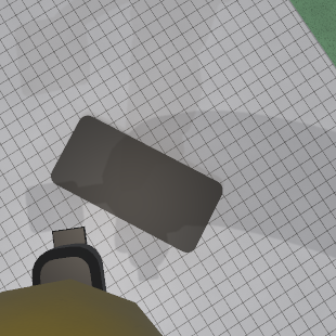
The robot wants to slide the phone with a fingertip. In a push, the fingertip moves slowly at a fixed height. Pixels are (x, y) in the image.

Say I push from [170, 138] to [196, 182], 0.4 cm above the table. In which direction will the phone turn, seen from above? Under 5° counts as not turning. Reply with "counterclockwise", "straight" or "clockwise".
clockwise
